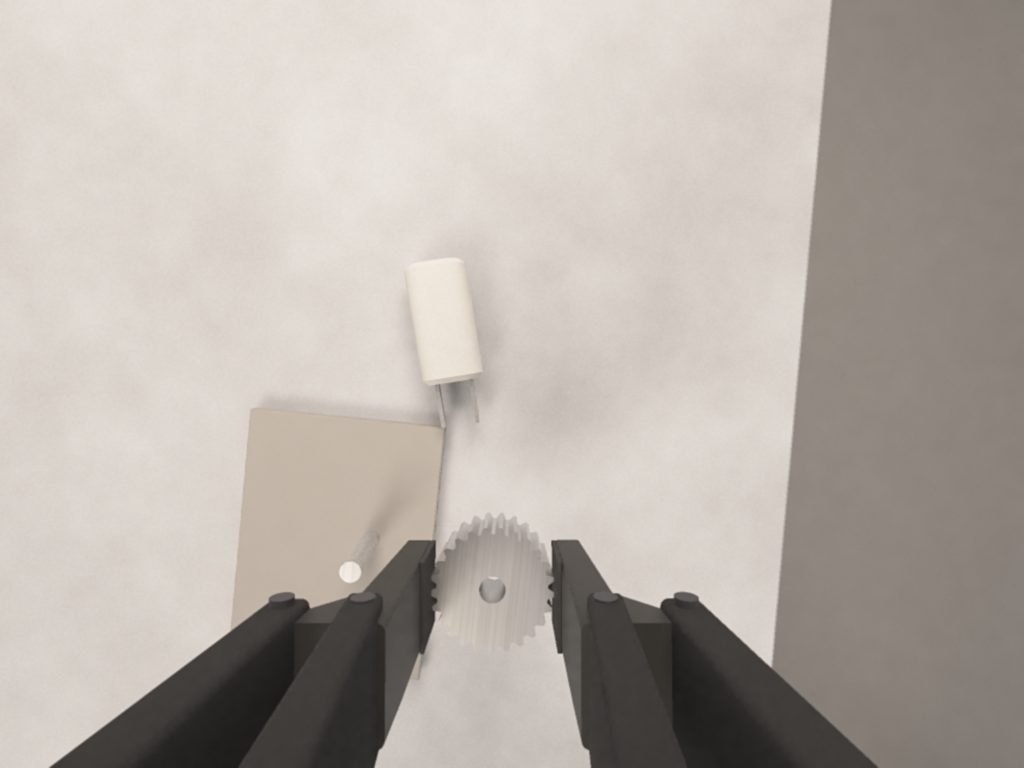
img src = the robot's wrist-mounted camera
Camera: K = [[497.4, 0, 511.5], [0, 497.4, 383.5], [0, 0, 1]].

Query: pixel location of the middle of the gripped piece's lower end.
(494, 567)
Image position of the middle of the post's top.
(350, 572)
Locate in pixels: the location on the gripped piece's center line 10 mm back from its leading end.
(493, 579)
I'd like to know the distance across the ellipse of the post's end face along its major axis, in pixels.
21
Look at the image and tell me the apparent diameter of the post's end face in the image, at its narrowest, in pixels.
21
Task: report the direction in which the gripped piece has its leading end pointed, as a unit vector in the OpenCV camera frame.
[0.00, 0.03, 1.00]
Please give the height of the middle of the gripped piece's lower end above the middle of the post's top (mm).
10
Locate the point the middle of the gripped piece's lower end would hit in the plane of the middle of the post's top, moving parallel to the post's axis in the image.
(493, 554)
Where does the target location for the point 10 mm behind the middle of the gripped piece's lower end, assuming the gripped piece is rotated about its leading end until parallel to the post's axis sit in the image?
(495, 581)
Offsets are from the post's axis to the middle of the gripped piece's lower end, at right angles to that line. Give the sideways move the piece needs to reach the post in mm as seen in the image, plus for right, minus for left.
-43 mm
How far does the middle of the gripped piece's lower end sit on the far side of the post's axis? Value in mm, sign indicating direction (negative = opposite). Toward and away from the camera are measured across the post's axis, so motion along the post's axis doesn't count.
-17
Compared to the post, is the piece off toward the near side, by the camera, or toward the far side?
Toward the near side, 17 mm.
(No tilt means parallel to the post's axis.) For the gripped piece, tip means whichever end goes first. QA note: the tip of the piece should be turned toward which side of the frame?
Left
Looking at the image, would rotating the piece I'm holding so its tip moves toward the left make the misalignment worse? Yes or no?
No
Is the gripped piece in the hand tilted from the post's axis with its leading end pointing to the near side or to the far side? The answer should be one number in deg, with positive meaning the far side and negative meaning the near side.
+3
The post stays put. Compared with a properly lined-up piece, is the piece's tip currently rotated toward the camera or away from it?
The tip is rotated 3° away from the camera.
